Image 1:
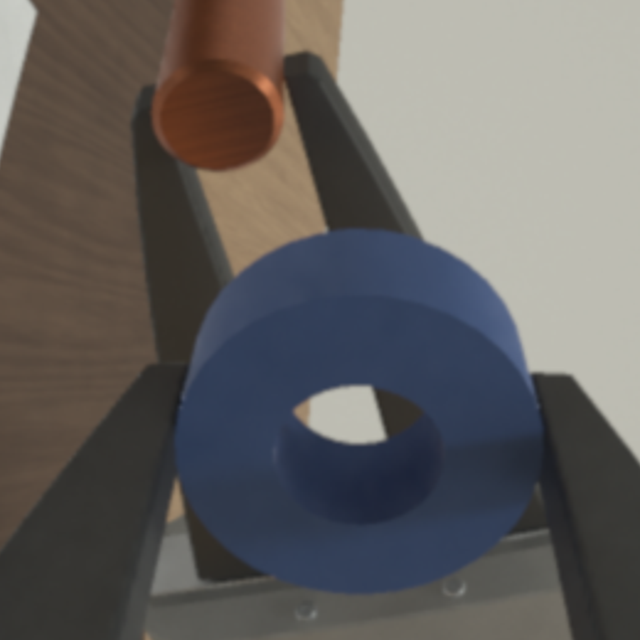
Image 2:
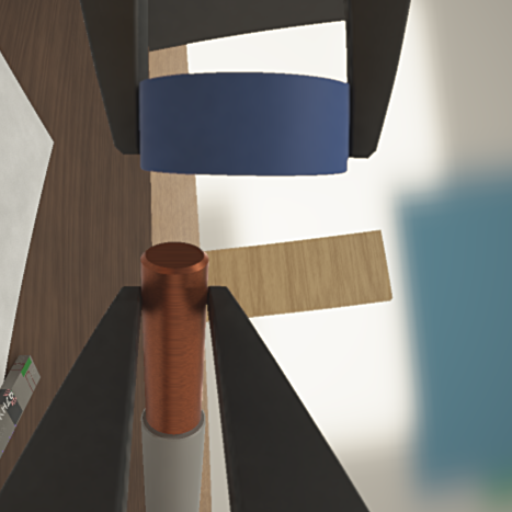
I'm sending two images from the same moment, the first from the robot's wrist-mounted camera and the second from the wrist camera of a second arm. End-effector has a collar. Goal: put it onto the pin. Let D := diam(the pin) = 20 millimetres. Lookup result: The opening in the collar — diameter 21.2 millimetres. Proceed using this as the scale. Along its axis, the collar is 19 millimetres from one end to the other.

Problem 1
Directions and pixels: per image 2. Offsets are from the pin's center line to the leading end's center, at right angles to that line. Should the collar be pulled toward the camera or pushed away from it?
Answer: pushed

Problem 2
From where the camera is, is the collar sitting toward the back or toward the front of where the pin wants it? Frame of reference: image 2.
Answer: front

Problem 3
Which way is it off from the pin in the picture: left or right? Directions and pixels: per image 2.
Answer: Right

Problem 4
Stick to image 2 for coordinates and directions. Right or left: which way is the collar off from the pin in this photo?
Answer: It's off to the right.

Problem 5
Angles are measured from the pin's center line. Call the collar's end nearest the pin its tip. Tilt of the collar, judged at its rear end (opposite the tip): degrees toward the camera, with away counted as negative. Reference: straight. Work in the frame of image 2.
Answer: -13°
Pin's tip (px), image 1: (217, 121)
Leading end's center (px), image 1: (359, 379)
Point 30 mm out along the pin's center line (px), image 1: (204, 243)
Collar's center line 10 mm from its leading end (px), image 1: (359, 420)
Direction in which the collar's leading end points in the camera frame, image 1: [-0.01, -0.42, 0.91]
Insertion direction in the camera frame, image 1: [-0.06, -0.61, 0.79]
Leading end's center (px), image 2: (244, 168)
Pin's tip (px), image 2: (174, 254)
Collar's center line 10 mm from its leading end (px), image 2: (244, 123)
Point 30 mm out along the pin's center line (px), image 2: (175, 154)
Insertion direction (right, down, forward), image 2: [0.00, 0.92, 0.40]
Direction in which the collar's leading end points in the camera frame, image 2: [0.01, 0.98, 0.19]
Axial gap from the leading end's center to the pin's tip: 33.7 mm
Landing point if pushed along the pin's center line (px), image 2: (235, 299)
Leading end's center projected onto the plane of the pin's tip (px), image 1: (348, 232)
